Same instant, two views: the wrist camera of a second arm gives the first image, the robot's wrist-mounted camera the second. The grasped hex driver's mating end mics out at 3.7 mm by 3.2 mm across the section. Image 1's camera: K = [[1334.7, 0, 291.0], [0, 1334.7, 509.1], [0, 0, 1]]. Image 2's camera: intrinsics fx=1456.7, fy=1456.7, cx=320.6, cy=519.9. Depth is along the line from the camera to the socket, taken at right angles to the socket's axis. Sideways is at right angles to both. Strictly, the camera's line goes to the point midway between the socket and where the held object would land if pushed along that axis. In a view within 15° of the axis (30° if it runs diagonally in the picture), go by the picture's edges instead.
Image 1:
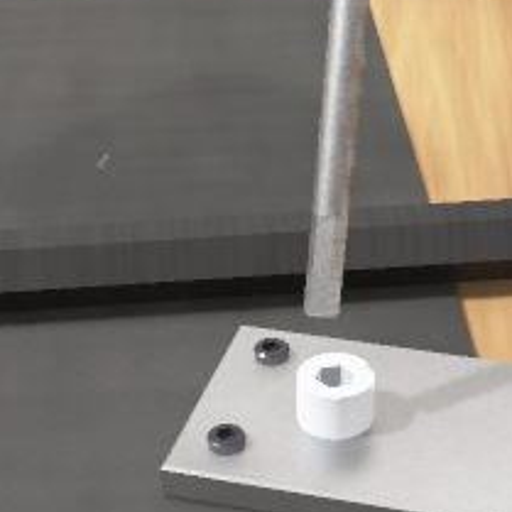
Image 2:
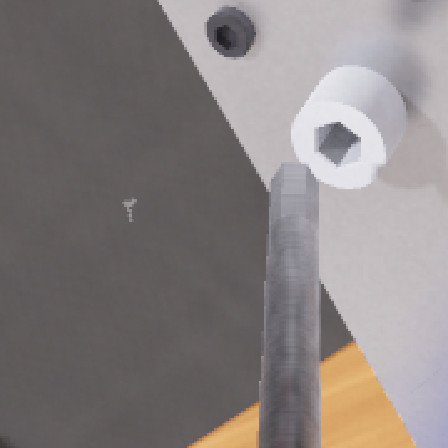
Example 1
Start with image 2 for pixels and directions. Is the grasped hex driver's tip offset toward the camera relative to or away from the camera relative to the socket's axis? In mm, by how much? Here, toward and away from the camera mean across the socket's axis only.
Toward, 1 mm

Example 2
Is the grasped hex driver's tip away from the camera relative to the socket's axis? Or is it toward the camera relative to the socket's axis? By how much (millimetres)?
Toward, 1 mm

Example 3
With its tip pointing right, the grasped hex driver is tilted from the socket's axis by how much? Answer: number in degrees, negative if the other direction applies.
-13

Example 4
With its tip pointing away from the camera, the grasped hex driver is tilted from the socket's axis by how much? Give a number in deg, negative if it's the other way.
21

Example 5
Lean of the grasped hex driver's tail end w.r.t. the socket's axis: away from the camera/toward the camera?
Toward

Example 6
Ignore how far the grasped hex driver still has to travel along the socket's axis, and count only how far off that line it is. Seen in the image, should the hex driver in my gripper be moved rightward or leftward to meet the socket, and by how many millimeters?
Rightward, 1 mm

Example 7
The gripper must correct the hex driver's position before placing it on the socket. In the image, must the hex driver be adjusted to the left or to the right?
To the right
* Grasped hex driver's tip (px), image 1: (320, 315)
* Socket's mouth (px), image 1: (335, 374)
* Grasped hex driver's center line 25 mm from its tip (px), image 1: (345, 56)
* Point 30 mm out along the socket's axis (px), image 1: (337, 101)
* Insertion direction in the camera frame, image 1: [0.02, 0.76, 0.65]
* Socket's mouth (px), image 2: (337, 145)
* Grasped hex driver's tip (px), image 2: (294, 180)
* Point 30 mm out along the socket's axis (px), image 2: (183, 387)
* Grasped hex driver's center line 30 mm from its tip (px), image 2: (290, 384)
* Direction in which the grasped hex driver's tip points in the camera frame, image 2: [-0.01, -0.60, 0.80]
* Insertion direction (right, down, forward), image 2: [0.36, -0.71, 0.61]
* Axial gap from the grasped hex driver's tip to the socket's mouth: 7 mm
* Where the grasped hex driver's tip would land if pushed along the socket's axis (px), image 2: (327, 129)
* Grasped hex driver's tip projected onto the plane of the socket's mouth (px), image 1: (320, 373)

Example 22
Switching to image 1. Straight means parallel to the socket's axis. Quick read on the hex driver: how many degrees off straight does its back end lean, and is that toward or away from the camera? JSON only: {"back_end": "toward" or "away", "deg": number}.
{"back_end": "away", "deg": 24}

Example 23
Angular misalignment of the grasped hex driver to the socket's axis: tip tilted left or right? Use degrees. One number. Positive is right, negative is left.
-5
